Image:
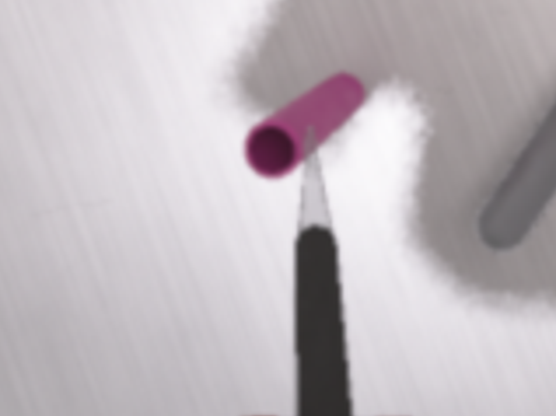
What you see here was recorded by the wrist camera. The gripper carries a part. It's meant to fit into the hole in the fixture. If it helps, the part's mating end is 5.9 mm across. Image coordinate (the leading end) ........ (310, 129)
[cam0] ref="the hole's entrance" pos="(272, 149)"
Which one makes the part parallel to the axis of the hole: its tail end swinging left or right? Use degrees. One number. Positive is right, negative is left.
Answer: -12.9
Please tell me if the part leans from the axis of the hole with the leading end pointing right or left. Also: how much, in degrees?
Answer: left, 12.9°
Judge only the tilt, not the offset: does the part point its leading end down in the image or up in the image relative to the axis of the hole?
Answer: up
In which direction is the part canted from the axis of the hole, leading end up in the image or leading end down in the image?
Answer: up
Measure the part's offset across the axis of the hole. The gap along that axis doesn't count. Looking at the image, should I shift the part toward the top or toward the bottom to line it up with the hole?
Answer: Shift it toward the bottom of the image.
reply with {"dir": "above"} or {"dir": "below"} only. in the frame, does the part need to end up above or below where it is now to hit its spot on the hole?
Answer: {"dir": "below"}
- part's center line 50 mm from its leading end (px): (316, 254)
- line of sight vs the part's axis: 21.1°
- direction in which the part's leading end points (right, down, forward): [-0.01, -0.22, 0.97]
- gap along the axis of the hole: 14 mm
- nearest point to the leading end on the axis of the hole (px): (254, 163)
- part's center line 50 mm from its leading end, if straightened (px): (238, 187)
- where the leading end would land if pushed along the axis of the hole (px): (324, 117)
